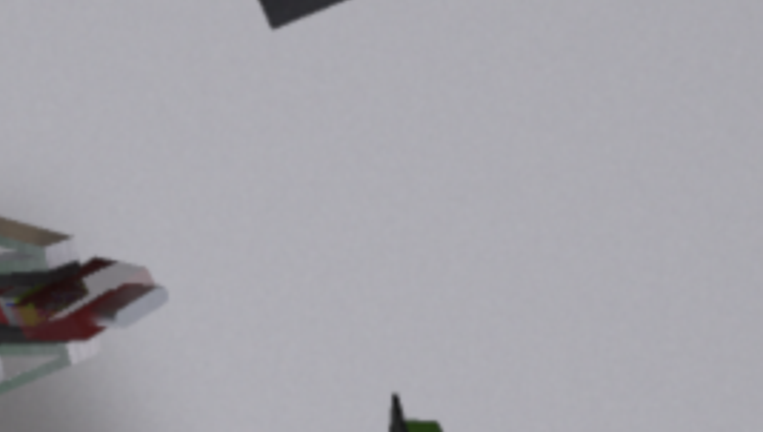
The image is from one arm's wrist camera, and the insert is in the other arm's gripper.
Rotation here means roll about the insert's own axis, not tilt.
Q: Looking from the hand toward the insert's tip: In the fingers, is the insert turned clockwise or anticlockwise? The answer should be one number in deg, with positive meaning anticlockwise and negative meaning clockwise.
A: -13.6

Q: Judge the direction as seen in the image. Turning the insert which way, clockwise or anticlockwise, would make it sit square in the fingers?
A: clockwise

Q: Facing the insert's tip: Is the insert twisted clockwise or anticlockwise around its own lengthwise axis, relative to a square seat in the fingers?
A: anticlockwise

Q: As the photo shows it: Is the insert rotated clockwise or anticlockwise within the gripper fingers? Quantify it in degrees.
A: anticlockwise, 13.6°
